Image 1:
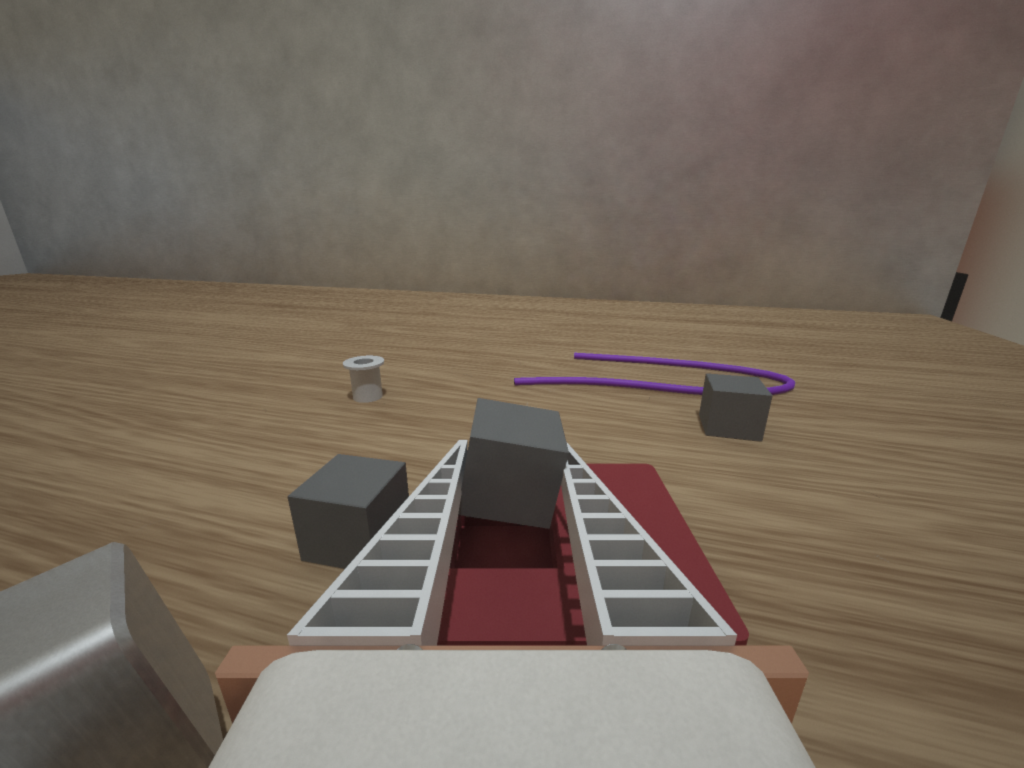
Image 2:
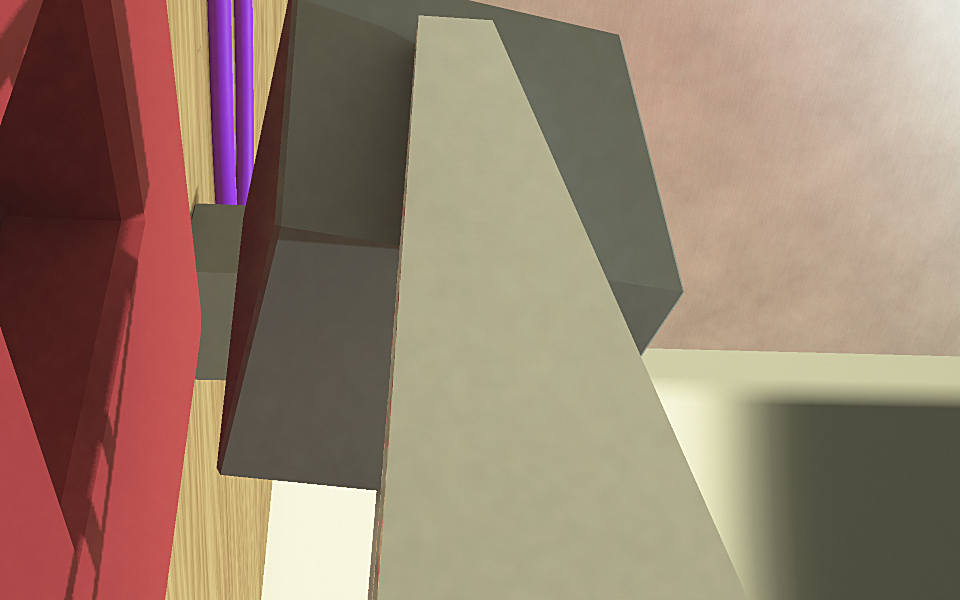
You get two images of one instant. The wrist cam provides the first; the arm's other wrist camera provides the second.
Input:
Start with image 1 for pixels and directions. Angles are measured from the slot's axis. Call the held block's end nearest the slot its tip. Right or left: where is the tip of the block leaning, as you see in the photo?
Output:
left
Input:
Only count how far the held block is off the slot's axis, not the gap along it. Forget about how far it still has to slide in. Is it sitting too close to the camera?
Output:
No
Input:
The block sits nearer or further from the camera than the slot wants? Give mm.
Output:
Further, 1 mm.
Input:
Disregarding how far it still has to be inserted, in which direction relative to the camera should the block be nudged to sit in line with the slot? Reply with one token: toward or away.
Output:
toward
